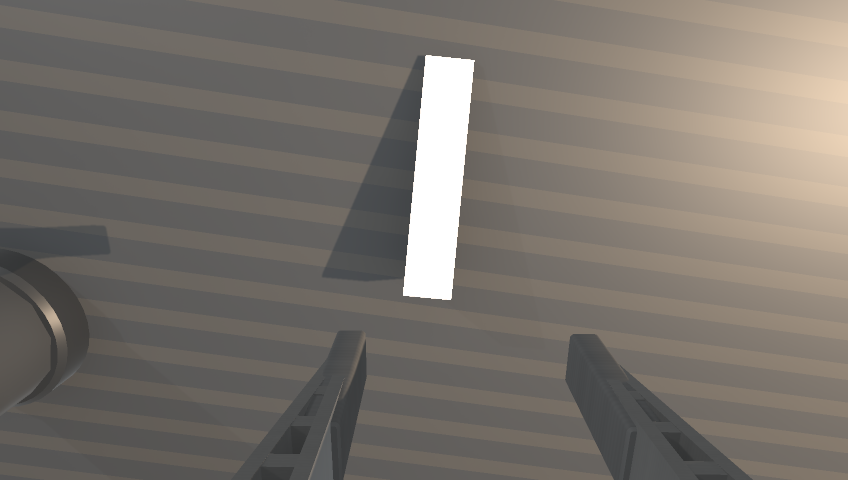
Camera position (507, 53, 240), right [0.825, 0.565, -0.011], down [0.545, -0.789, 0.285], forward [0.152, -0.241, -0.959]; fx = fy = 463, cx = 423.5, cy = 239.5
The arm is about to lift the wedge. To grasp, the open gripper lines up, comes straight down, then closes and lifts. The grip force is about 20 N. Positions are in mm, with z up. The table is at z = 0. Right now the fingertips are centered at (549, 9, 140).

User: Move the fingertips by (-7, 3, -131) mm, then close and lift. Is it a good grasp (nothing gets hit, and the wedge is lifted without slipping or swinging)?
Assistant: Yes

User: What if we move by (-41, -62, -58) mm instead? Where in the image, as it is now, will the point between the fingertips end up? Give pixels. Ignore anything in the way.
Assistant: (273, 340)

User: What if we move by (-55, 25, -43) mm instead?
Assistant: (355, 127)
